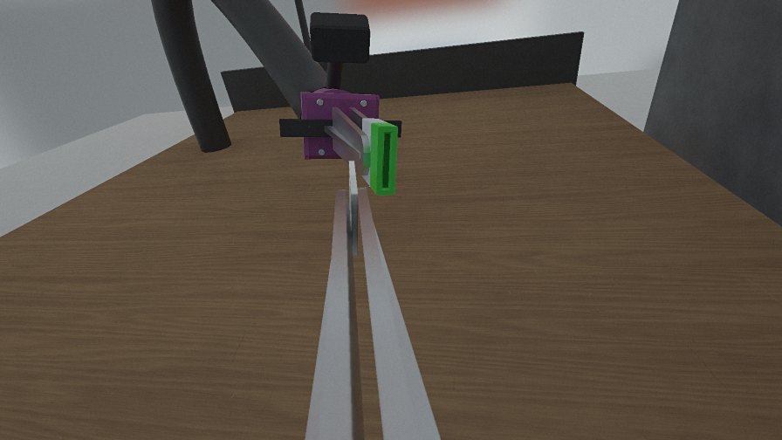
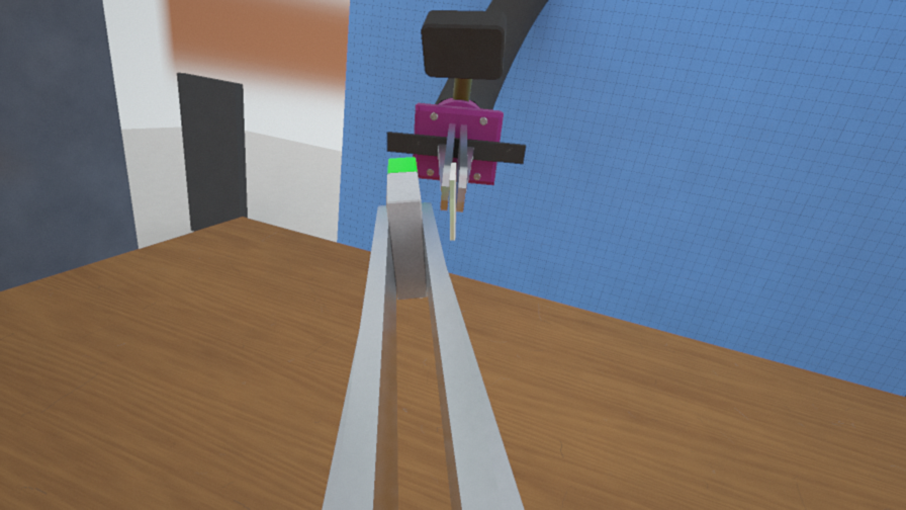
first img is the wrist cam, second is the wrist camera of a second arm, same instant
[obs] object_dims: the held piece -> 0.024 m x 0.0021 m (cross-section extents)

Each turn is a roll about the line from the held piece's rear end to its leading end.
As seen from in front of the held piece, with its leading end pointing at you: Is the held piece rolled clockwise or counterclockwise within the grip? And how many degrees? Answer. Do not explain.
5.3° counterclockwise

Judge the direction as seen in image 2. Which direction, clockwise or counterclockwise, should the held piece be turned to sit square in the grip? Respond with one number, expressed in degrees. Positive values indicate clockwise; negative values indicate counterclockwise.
+5.3

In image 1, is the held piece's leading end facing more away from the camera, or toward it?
away

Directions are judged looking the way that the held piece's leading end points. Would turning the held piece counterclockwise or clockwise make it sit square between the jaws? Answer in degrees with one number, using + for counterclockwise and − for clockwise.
+5.3

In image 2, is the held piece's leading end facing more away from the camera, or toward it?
toward

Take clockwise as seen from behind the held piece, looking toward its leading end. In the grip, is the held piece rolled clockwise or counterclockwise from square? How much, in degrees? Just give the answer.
5.3° clockwise
